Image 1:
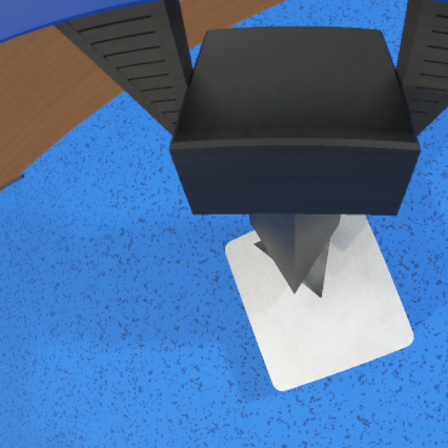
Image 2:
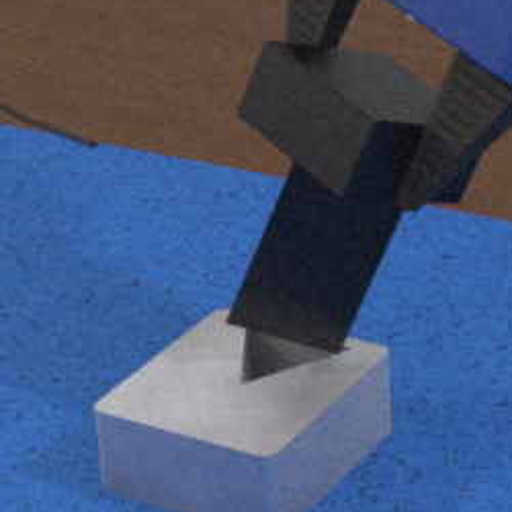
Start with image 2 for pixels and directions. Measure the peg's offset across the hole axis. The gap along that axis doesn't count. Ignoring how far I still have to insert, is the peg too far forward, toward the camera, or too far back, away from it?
It's too far back.
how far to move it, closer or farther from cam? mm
closer, 1.2 mm
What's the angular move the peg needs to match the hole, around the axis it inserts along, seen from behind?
19 degrees counterclockwise
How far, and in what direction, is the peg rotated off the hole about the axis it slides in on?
19 degrees clockwise
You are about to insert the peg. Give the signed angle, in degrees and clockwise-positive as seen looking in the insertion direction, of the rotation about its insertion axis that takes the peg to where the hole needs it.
-19°
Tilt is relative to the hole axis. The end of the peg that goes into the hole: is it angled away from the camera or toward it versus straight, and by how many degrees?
Toward the camera, 2°
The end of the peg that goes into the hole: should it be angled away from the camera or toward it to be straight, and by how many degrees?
Away from the camera, 2°
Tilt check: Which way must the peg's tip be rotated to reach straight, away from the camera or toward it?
The tip must be rotated 2° away from the camera.
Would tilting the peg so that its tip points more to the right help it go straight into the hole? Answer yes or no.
yes
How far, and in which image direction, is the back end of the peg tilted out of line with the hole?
25° to the right
